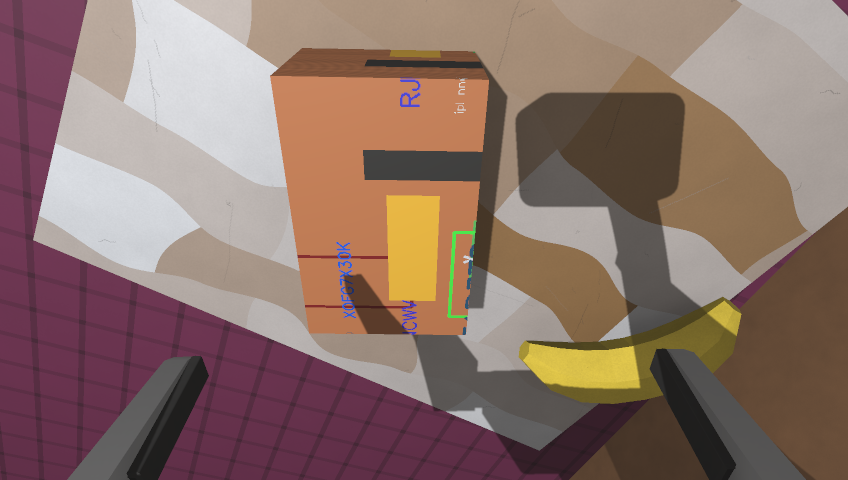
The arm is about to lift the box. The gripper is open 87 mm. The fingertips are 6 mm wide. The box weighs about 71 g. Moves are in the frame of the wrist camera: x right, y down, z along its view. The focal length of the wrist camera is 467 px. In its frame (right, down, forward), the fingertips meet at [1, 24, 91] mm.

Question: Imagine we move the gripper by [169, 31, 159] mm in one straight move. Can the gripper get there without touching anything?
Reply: No

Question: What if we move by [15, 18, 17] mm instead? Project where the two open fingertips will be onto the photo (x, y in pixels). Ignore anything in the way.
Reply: [302, 422] and [679, 416]

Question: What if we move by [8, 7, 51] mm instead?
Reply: [311, 342] and [596, 338]
